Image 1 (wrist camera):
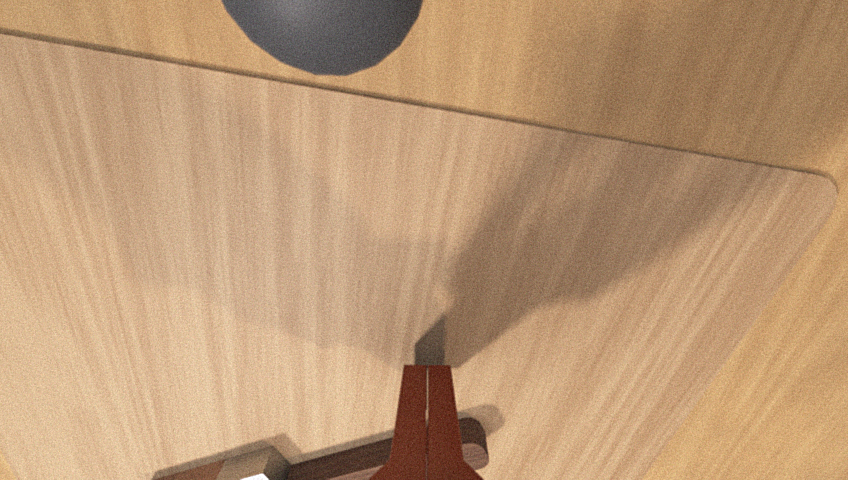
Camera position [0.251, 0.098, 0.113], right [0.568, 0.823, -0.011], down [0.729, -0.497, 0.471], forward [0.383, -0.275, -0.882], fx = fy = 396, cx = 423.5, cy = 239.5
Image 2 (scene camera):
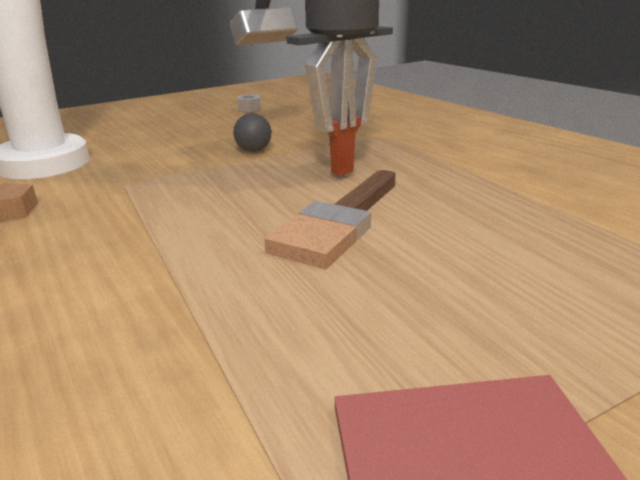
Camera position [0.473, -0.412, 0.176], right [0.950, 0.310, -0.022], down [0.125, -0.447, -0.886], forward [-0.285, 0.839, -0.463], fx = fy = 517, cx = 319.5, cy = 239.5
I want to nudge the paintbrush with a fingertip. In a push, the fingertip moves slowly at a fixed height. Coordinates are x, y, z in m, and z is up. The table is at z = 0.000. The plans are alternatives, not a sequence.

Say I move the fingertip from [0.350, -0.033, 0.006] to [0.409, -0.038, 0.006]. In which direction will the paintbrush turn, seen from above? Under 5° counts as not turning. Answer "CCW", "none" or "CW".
CW

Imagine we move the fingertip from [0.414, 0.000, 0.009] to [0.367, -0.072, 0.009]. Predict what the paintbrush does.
It slides along with almost no turn.

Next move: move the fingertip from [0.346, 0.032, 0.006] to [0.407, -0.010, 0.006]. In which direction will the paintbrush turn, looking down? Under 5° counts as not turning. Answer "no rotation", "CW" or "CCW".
CW

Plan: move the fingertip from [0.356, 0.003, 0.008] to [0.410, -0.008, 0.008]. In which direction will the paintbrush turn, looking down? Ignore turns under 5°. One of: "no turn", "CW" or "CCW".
CW

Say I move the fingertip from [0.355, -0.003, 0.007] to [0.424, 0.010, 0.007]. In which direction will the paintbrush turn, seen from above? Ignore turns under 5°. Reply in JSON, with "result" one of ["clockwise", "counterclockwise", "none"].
{"result": "clockwise"}

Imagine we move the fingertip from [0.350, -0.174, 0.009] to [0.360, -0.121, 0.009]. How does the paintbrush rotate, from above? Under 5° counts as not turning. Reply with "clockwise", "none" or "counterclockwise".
none

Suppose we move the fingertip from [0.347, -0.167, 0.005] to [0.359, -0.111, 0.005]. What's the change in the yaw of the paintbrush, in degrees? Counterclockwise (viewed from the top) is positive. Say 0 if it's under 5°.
0

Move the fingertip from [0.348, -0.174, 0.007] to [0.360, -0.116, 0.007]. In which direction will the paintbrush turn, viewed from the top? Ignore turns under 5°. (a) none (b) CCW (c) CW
a

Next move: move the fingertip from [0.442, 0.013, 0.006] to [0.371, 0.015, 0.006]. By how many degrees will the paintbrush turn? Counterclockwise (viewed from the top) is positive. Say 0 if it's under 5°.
18

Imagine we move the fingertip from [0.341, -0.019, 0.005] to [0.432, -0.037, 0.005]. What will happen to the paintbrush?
It slides, and turns clockwise by about 45° (seen from above).

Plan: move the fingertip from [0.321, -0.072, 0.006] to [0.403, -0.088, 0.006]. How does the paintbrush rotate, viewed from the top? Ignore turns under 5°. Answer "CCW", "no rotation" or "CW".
CCW

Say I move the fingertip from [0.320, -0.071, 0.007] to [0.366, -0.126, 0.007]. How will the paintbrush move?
It slides, and turns counterclockwise by about 25° (seen from above).

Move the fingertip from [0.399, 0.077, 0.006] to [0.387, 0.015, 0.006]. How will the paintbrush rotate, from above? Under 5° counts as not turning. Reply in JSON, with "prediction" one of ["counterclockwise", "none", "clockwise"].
{"prediction": "none"}

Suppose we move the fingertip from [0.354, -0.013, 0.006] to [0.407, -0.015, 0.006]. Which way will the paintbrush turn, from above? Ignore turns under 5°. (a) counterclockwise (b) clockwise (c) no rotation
b
